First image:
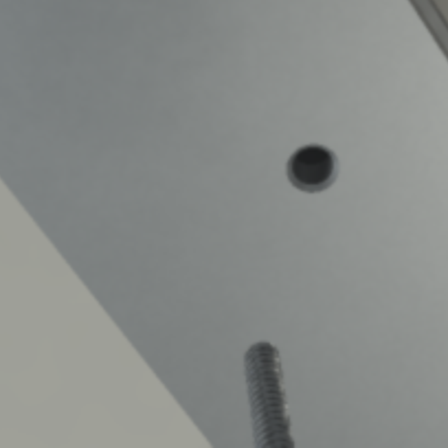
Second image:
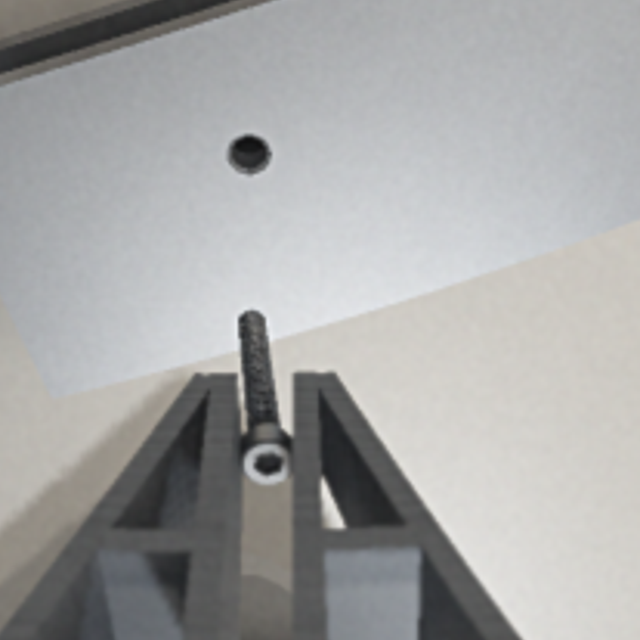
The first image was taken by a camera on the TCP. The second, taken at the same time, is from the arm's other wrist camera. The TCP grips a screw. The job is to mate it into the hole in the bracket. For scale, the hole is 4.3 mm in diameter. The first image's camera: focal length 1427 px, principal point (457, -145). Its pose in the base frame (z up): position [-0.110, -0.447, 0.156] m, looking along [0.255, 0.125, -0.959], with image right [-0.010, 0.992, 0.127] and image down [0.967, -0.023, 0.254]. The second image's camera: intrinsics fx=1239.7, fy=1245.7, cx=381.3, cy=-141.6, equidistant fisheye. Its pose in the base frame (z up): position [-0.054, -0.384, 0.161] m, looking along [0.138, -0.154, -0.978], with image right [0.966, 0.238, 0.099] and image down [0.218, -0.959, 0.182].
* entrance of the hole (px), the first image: (312, 168)
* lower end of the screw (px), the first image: (261, 355)
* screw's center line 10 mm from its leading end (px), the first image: (272, 436)
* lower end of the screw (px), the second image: (251, 321)
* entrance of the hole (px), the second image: (249, 154)
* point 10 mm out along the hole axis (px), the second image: (248, 190)
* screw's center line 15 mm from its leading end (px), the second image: (260, 395)
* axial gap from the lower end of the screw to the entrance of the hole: 30.0 mm
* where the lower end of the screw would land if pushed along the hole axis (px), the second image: (250, 193)
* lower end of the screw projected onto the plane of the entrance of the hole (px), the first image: (262, 182)

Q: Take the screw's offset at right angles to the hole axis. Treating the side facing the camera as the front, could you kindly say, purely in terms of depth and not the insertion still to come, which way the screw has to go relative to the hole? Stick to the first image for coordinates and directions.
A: Toward the front

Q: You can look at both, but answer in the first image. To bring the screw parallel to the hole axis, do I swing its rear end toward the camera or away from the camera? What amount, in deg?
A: 1.6° toward

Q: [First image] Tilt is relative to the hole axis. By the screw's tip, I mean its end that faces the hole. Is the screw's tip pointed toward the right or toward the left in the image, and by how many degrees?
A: Toward the left, 5.2°

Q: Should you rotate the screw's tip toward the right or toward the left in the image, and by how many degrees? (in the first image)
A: Toward the right, 5.2°

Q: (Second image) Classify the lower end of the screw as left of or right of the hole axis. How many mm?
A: 0.2 mm right
